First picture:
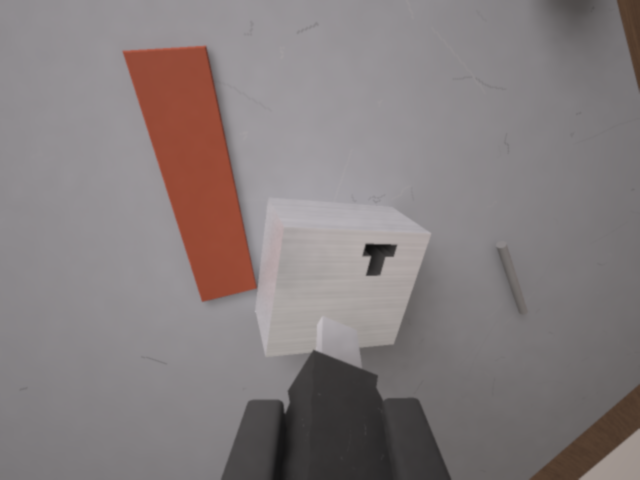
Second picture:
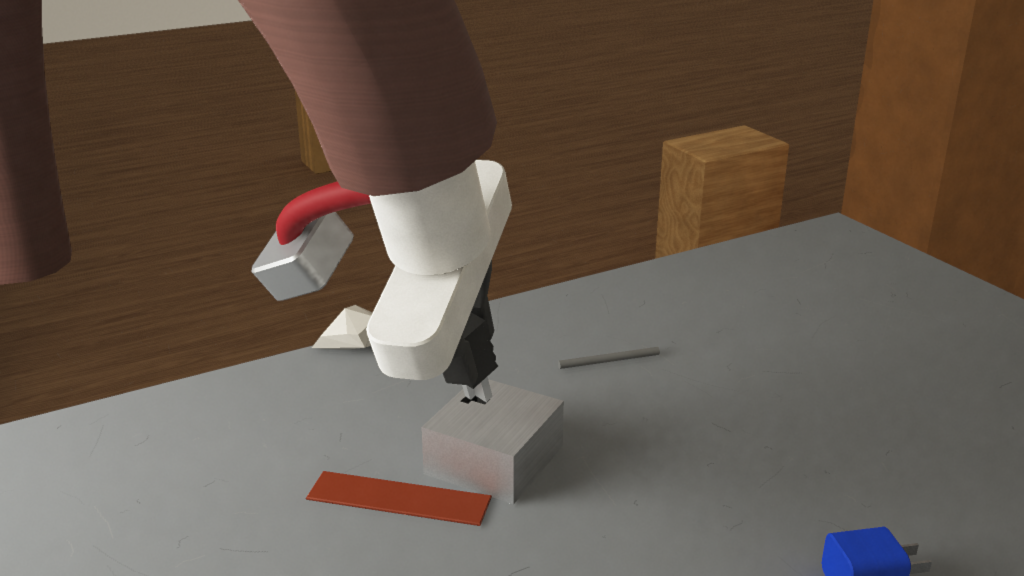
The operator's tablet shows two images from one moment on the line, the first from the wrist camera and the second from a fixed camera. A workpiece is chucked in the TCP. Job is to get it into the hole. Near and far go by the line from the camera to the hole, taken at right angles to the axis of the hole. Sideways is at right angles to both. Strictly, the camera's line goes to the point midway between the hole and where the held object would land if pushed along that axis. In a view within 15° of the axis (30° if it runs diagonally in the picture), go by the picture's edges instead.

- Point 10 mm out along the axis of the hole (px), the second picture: (476, 384)
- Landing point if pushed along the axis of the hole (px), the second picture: (481, 427)
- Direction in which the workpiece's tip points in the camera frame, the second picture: [0.16, 0.72, 0.68]

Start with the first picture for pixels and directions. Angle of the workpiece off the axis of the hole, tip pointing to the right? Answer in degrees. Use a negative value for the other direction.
+14.0

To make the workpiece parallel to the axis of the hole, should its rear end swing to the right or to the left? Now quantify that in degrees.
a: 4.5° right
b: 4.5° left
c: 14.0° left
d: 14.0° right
d

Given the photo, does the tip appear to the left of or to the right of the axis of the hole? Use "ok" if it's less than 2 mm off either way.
Left

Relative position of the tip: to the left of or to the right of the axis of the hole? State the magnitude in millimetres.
Left, 30 mm

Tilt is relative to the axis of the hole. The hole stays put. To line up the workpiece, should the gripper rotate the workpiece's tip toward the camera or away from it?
Rotate the tip 13.0° toward the camera.
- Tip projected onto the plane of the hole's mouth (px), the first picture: (312, 298)
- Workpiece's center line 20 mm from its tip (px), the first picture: (332, 383)
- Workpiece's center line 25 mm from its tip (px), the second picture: (473, 364)
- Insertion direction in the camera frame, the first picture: [-0.31, -0.43, 0.85]
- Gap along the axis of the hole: 22 mm
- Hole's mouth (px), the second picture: (476, 398)
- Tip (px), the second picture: (481, 394)
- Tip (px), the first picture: (330, 335)
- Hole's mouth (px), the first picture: (377, 260)

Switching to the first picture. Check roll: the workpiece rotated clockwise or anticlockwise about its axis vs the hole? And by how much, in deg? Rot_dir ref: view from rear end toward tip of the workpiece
Clockwise, 16.3°

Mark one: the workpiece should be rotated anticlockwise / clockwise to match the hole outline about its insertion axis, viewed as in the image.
anticlockwise
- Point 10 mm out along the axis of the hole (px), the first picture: (389, 272)

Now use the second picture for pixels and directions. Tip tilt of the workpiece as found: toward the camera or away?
As found, the tip is tilted 16.5° away from the camera.
